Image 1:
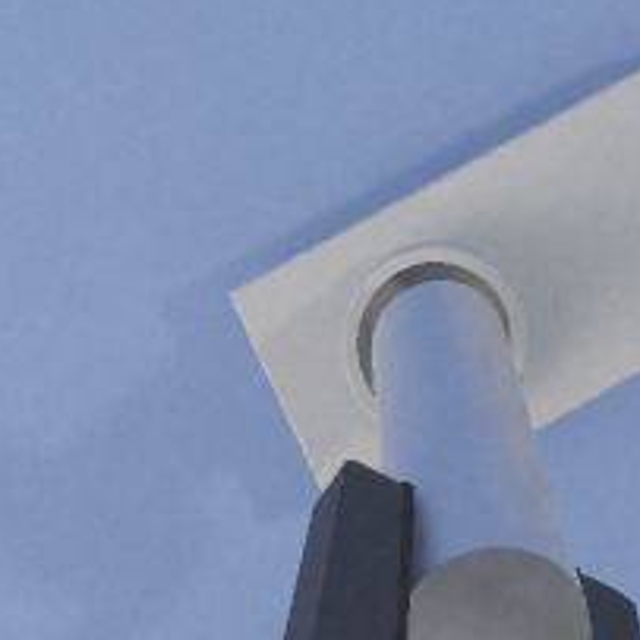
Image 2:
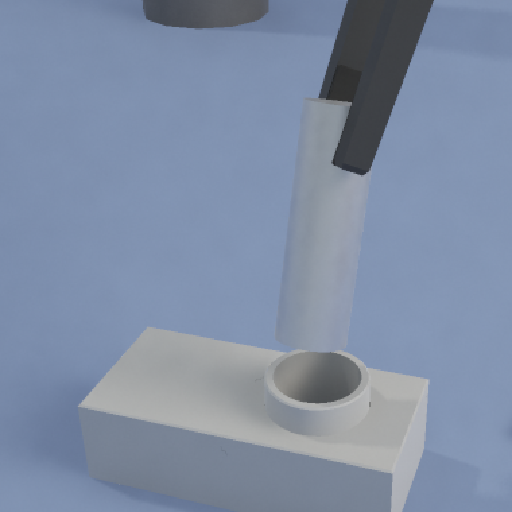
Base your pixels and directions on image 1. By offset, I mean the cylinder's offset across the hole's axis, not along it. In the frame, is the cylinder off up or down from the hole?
up
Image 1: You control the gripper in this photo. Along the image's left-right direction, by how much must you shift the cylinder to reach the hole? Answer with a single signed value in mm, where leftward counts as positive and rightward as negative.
+0.7 mm
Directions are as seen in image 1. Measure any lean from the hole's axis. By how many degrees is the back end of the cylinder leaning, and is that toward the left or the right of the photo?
6°, toward the right.
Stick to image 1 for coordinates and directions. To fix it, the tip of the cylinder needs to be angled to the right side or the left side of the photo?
It needs to be angled to the right side.
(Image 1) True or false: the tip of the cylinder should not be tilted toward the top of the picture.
True
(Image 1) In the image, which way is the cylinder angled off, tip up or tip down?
Tip up
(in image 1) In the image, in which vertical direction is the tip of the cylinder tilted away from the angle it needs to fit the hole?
Up
